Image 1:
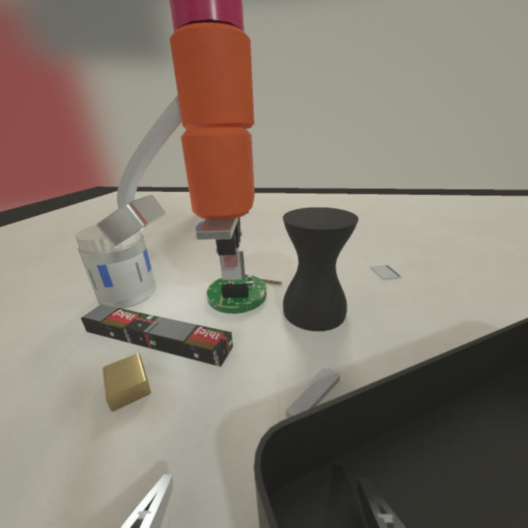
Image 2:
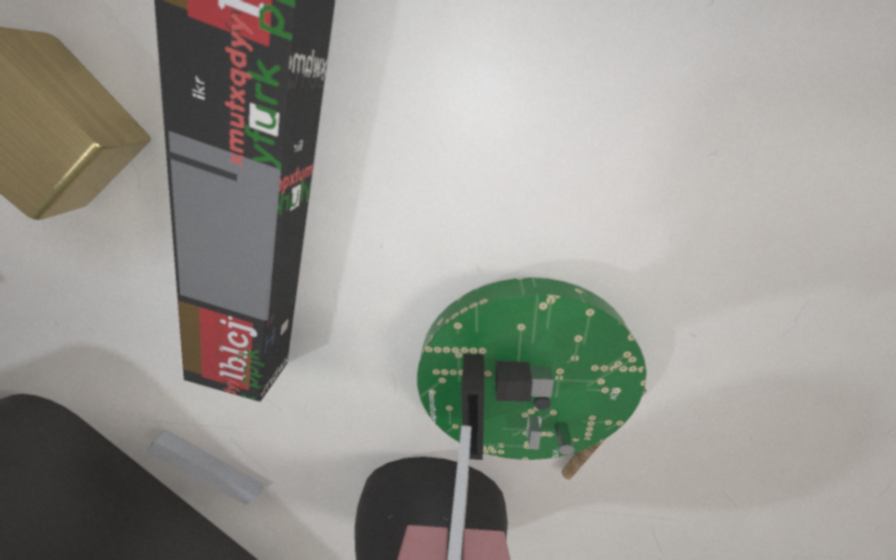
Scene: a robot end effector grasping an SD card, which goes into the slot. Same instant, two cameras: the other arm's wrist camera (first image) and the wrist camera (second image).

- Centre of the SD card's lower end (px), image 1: (233, 279)
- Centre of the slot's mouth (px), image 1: (234, 285)
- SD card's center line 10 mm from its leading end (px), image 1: (233, 270)
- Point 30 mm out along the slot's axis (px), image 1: (232, 259)
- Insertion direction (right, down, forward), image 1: [0.04, 0.89, 0.45]
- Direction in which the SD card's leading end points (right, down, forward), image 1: [0.03, 0.87, 0.49]
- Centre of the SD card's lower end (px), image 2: (464, 457)
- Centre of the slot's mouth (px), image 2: (472, 427)
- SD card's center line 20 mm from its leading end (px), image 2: (456, 551)
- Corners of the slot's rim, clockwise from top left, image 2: (467, 395), (477, 395), (477, 456), (468, 455)
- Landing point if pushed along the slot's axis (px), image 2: (466, 427)
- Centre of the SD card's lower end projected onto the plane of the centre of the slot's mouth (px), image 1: (234, 286)
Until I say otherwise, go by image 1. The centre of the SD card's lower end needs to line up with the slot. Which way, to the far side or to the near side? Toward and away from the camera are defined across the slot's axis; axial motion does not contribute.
Far side
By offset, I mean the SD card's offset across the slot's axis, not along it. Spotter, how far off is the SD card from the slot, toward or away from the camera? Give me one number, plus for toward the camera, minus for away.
+2 mm
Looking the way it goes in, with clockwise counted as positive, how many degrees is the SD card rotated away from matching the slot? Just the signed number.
+2
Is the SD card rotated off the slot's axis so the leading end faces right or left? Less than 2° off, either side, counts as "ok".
ok
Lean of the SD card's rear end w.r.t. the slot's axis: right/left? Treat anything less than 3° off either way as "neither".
neither
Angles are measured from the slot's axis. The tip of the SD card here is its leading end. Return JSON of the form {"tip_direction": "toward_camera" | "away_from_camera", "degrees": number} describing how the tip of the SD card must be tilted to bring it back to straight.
{"tip_direction": "toward_camera", "degrees": 2}
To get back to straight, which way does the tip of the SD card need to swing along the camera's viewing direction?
Toward the camera
